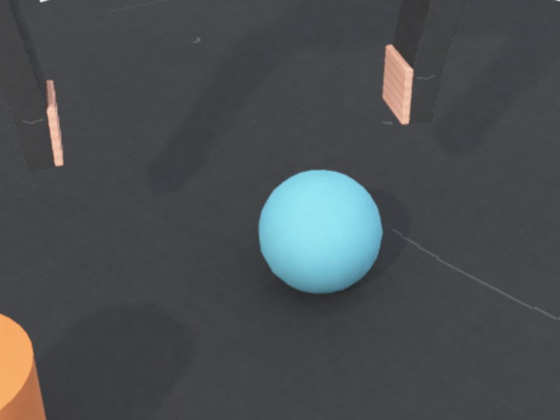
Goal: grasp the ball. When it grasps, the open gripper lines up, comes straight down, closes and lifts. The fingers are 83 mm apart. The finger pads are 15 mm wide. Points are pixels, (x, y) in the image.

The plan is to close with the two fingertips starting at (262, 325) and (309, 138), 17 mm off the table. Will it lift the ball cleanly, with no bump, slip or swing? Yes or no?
Yes
